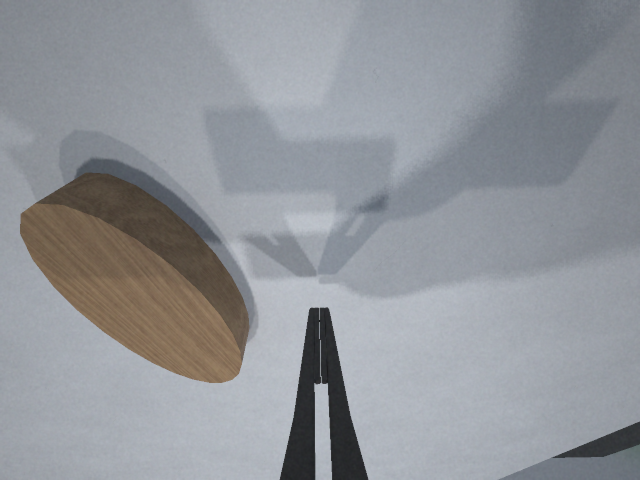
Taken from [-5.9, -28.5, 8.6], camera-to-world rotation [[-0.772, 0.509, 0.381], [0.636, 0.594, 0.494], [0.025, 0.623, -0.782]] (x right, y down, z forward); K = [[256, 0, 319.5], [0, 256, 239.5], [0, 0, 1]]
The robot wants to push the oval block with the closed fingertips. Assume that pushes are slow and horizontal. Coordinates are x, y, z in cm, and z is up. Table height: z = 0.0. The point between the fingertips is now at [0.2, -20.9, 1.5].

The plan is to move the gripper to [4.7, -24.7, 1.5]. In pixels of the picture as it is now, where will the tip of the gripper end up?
[188, 311]

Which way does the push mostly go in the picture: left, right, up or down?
left

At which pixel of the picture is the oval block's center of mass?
[170, 303]

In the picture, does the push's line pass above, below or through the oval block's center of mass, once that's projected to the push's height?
Through it

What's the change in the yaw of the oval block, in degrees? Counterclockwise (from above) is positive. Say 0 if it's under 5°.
0

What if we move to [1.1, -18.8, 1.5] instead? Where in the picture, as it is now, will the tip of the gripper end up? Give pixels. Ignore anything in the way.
[330, 335]

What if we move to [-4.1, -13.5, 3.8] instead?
[493, 388]

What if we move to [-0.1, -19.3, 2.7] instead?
[348, 345]
